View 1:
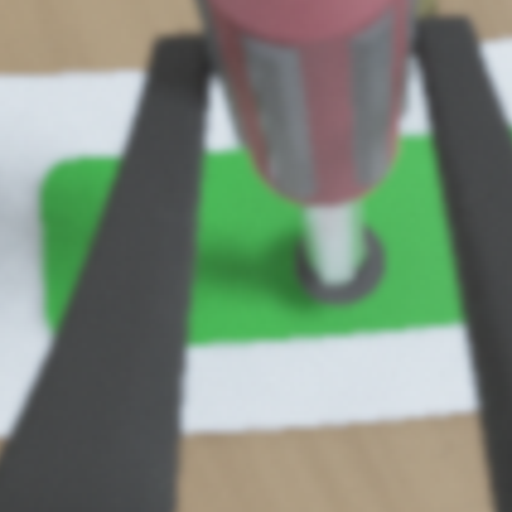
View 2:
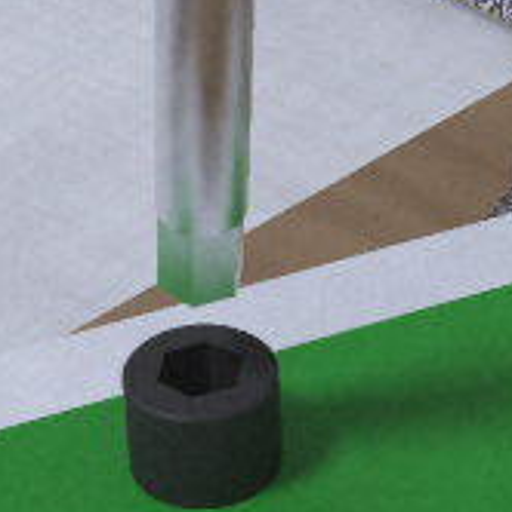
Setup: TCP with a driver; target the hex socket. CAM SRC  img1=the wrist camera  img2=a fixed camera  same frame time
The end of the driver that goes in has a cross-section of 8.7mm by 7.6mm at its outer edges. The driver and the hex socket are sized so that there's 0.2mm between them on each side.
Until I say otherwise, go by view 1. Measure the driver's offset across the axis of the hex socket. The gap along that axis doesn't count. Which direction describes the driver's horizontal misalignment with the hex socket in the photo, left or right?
Left
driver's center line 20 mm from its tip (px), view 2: (202, 125)
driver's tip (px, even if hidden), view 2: (200, 279)
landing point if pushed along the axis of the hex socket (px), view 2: (205, 367)

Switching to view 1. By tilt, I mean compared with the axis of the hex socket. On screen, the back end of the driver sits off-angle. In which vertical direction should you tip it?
Down
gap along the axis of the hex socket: 10.7 mm
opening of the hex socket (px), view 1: (340, 261)
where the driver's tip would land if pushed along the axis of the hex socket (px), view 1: (336, 262)
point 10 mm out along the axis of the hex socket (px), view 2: (194, 287)

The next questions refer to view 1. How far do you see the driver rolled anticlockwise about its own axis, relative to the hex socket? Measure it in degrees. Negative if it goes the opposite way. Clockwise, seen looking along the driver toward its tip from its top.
-0.9
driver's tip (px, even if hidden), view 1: (336, 260)
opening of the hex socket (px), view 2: (200, 369)
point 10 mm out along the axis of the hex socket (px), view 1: (340, 259)
